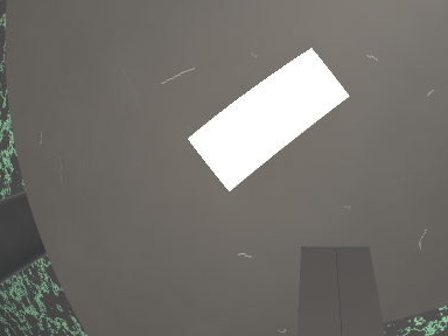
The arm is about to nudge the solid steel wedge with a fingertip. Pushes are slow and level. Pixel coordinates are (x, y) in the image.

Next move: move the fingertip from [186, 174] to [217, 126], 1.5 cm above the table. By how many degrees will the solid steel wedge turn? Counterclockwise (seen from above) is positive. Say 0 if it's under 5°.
-15

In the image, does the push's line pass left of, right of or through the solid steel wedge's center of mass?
Left of it

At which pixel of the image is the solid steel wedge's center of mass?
[257, 127]

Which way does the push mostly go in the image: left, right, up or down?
up
